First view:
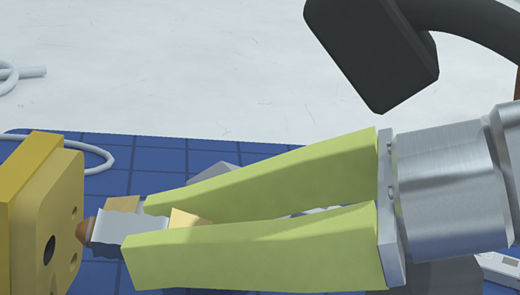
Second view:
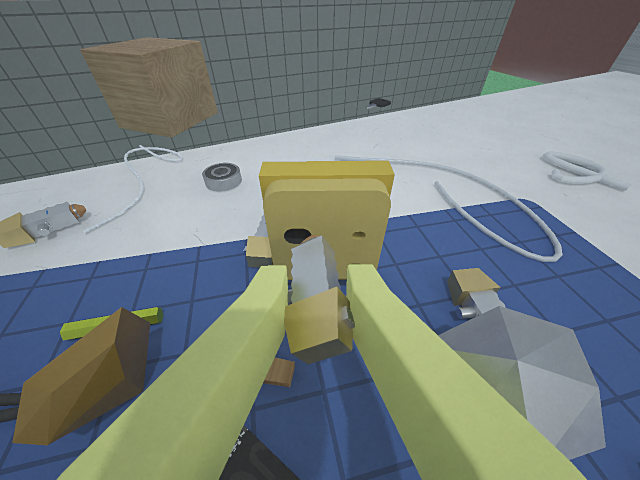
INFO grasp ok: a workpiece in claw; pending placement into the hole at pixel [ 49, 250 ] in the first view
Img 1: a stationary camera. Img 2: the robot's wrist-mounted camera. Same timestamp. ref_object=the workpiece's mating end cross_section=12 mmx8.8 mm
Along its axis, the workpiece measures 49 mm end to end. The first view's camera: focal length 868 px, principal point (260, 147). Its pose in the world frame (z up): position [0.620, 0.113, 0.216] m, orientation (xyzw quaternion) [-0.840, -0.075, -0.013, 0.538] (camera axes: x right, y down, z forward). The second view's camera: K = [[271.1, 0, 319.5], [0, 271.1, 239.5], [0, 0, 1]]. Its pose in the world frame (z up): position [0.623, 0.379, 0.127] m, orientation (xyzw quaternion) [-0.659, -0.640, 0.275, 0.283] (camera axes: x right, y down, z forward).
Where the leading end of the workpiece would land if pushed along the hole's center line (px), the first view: (55, 227)
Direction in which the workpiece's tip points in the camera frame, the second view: [-0.08, -0.69, 0.72]
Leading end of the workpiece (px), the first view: (76, 230)
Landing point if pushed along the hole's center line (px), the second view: (312, 226)

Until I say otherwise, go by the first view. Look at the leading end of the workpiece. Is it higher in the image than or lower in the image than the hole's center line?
Higher
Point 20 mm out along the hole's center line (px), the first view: (103, 258)
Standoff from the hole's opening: 0.0078 m

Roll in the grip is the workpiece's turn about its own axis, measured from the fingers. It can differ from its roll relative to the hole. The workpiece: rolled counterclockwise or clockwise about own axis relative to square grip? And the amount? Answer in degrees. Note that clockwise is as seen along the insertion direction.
Counterclockwise, 28°
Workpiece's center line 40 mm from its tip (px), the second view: (319, 325)

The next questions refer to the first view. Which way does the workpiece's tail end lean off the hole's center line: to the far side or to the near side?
Far side

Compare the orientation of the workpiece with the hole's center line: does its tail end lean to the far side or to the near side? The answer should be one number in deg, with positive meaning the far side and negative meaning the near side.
3
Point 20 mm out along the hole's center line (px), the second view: (295, 270)
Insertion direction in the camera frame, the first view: [-0.99, -0.15, 0.07]
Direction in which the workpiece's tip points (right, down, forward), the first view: [-0.99, -0.12, 0.02]
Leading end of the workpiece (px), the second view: (312, 238)

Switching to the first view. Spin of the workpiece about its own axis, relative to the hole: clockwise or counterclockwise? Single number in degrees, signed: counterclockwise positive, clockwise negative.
28

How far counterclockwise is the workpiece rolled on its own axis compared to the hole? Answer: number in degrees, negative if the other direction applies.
28
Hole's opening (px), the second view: (297, 236)
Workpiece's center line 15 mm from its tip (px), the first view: (117, 235)
